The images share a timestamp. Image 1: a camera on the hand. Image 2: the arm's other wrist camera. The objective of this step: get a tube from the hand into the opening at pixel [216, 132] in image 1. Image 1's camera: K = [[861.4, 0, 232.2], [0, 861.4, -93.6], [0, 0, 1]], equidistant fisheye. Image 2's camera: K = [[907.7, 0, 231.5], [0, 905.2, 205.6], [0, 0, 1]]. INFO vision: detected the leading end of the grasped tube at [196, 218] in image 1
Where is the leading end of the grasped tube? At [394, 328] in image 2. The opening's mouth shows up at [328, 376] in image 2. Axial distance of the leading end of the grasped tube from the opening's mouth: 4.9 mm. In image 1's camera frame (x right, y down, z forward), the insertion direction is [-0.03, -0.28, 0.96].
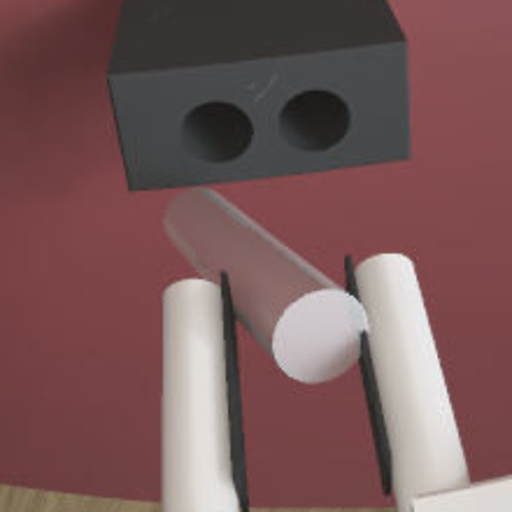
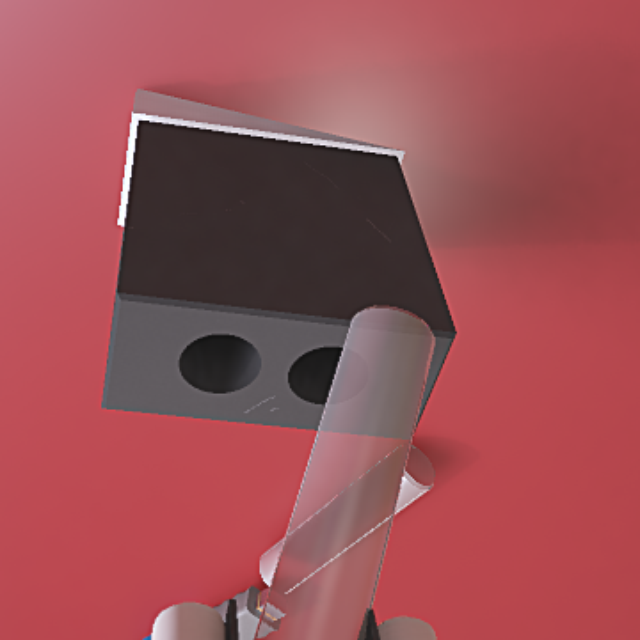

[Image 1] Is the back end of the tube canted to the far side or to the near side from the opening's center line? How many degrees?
22.0 deg to the near side
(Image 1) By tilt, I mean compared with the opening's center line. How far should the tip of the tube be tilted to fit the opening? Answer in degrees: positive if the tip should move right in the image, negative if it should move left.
+14.9°
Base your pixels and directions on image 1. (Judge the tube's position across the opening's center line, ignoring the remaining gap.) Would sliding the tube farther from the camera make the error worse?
Yes
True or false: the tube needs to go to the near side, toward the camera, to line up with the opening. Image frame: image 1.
True
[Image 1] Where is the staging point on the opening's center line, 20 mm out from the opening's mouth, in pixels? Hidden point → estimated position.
[218, 190]
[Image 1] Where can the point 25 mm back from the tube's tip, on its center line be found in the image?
[231, 253]
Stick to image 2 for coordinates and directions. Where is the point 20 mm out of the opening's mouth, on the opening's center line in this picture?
[342, 467]
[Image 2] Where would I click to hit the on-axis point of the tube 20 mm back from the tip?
[364, 437]
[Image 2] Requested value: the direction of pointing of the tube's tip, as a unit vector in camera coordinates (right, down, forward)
[0.33, -0.74, 0.59]
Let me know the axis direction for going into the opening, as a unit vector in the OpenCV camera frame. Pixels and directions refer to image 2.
[-0.03, -0.57, 0.82]
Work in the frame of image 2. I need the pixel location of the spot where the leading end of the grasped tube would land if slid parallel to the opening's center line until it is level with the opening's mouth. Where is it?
[388, 308]
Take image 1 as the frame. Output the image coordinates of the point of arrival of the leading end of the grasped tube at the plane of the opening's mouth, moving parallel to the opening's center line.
[196, 204]
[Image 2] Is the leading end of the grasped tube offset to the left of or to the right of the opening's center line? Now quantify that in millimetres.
12.4 mm right
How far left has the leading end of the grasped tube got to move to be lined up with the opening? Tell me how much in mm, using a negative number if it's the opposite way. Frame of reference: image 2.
+12.4
